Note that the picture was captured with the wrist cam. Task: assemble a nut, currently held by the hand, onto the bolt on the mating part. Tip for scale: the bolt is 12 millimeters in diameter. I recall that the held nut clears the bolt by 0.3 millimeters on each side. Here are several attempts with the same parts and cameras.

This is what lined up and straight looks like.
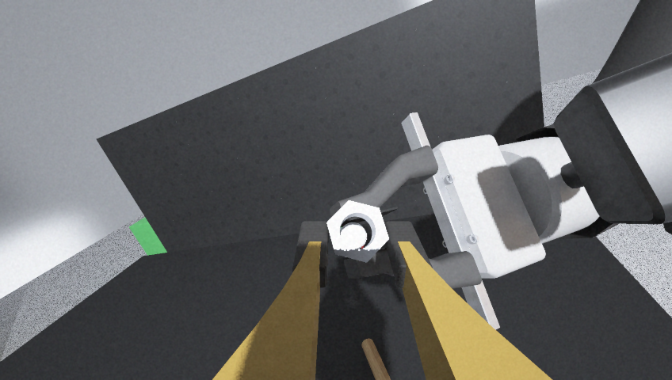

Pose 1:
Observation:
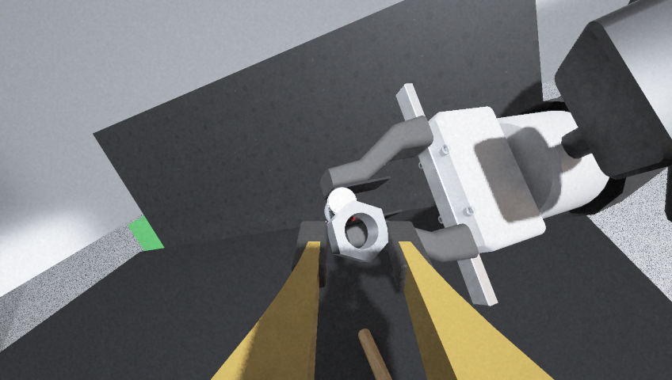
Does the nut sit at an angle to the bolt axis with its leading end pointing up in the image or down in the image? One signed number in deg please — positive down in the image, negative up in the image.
0

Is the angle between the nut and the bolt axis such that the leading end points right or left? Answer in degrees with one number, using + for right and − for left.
-15

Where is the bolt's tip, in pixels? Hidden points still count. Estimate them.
[342, 200]

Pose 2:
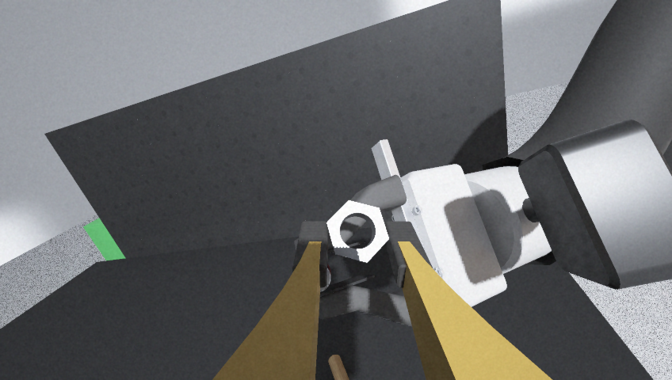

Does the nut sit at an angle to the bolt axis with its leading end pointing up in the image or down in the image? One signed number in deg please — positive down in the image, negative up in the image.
0

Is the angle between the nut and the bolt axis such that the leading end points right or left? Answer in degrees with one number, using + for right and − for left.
6

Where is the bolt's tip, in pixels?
[316, 277]

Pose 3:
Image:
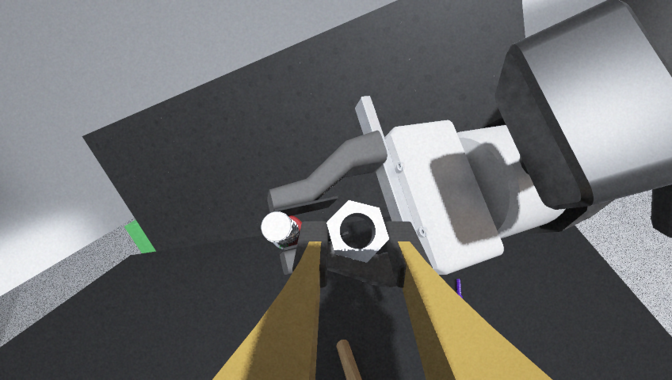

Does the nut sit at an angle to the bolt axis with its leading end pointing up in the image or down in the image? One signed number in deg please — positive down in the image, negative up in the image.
0

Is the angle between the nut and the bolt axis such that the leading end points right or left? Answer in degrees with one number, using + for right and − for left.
0

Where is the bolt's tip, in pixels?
[275, 226]

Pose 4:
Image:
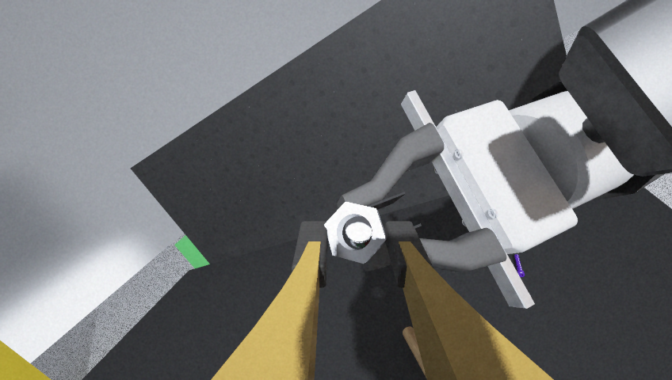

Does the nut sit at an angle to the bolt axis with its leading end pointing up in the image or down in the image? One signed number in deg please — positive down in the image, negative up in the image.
-1

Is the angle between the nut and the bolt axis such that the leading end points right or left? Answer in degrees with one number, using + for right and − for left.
6

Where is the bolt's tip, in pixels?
[358, 228]

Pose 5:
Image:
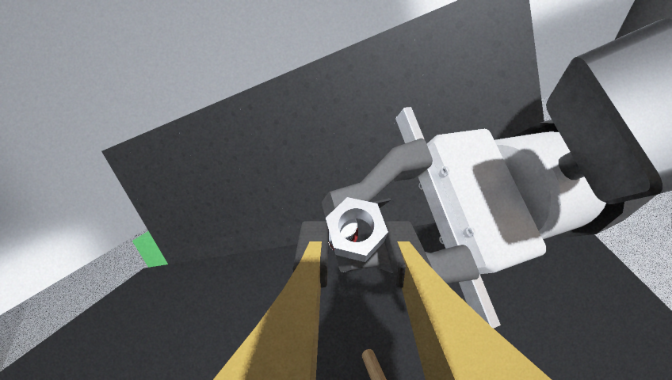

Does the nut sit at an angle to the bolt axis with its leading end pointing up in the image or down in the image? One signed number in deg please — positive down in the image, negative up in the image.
11

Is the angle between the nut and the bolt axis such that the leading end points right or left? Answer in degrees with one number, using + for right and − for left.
3

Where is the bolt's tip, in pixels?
[343, 223]

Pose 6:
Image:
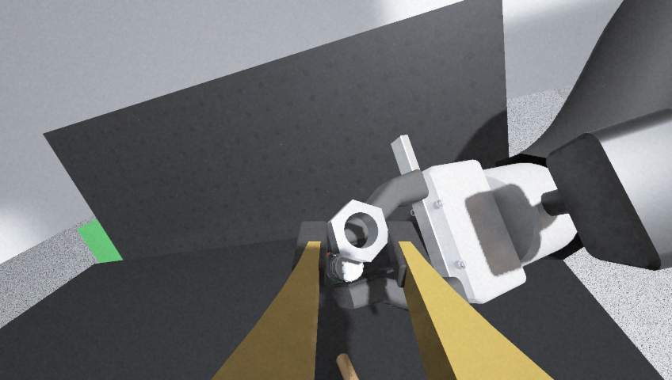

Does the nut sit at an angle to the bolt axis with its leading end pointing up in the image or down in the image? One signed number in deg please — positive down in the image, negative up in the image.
1

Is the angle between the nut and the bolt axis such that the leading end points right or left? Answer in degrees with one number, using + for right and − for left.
-7

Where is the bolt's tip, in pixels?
[349, 266]

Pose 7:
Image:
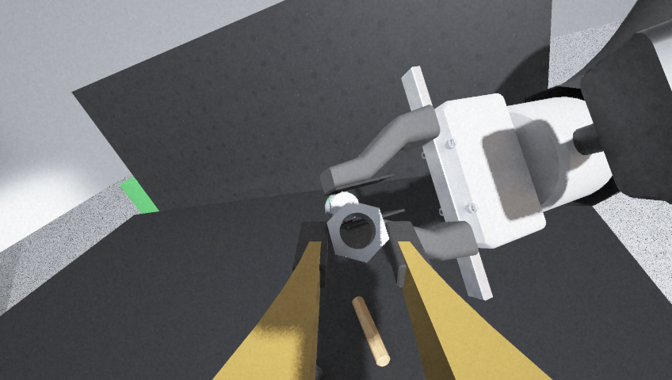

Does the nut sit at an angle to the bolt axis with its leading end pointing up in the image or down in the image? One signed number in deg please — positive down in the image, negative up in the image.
8

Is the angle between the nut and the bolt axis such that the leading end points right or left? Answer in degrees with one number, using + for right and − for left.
1

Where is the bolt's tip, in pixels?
[344, 206]
